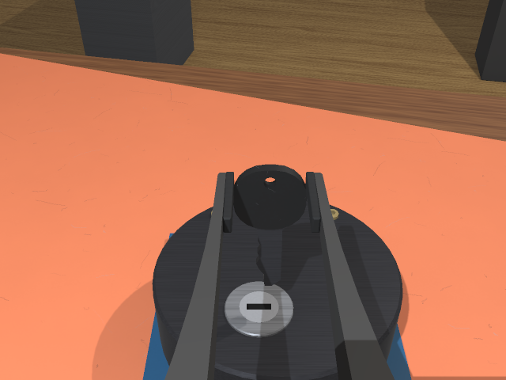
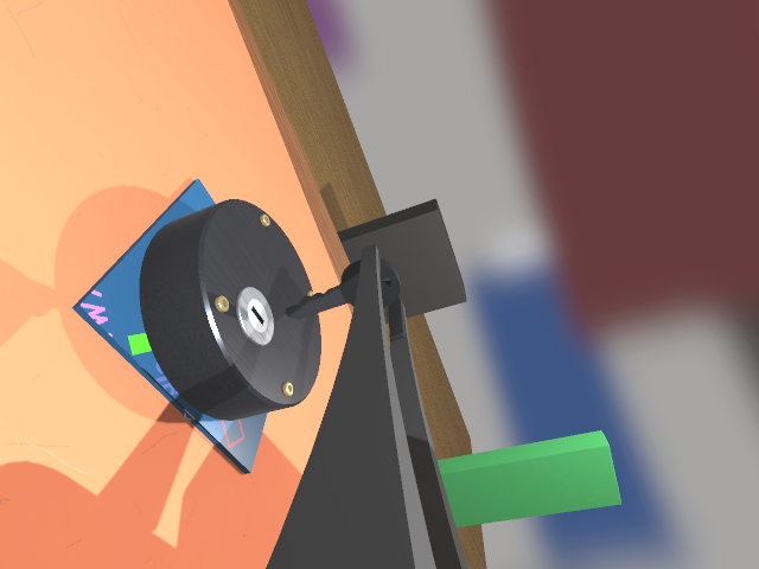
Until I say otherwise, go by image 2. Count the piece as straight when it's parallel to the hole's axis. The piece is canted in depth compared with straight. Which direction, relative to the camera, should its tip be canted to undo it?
Away from the camera
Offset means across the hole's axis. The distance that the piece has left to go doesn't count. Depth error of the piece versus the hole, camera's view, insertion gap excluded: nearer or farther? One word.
farther
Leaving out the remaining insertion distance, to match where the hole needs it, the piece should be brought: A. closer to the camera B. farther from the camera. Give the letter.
A
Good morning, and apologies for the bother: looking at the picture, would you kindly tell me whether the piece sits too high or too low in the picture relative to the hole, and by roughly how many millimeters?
Too low, by 2.3 mm
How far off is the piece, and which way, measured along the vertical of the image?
2.3 mm toward the bottom
